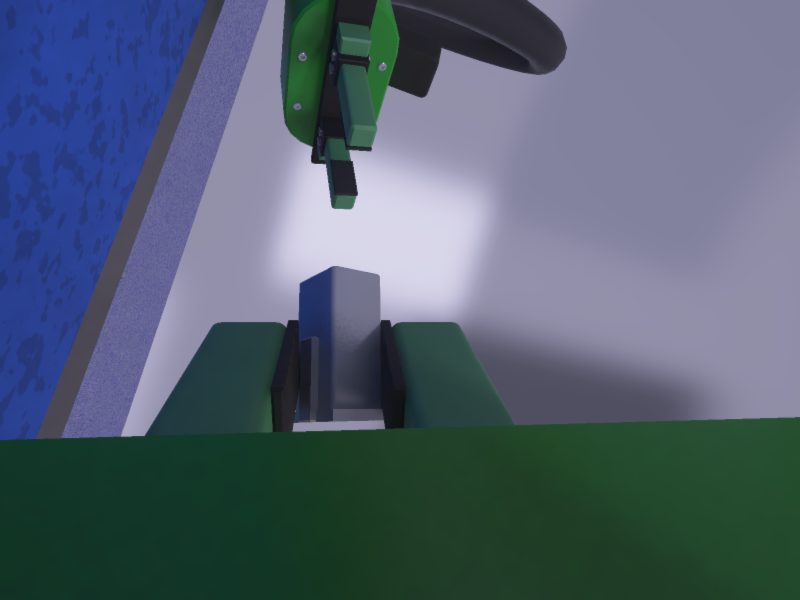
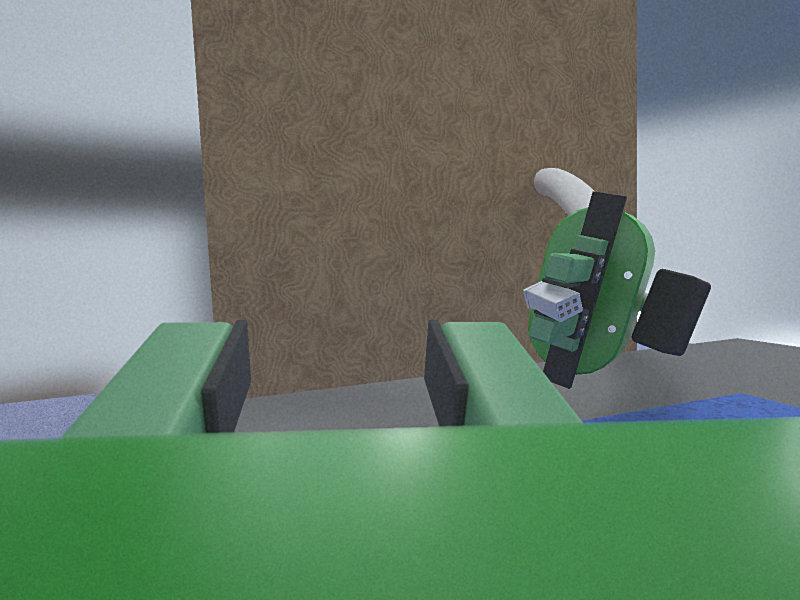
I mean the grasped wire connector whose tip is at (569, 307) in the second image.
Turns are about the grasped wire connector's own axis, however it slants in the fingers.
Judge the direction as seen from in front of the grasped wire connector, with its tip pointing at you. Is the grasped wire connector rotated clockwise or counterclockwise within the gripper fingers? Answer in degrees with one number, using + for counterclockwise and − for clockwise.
+31

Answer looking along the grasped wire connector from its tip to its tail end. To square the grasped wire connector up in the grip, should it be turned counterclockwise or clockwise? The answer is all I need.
clockwise

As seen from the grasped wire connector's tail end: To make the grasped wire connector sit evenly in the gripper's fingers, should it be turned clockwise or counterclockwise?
counterclockwise

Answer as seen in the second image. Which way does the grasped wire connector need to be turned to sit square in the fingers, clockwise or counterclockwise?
clockwise

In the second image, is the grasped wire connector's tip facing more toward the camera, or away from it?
toward
